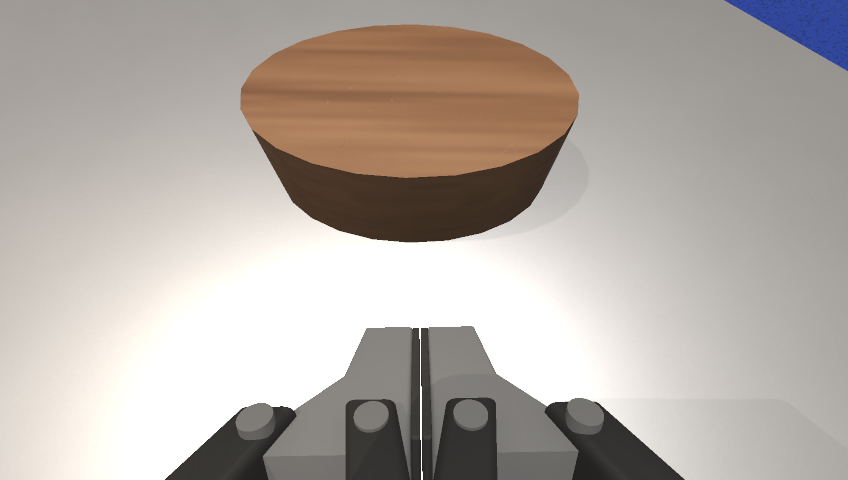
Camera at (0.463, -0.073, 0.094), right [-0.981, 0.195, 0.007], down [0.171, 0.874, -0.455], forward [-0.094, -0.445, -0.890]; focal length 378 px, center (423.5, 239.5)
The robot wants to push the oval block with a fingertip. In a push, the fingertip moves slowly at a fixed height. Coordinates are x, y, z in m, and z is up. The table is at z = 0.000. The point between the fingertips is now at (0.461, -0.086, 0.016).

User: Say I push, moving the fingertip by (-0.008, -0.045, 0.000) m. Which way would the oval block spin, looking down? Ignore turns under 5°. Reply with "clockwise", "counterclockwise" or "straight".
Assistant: straight

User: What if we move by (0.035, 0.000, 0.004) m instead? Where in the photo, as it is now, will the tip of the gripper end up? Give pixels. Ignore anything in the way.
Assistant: (230, 394)

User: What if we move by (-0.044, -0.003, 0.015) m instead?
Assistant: (661, 277)

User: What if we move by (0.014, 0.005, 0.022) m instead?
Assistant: (323, 390)

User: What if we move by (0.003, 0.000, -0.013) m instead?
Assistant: (405, 372)
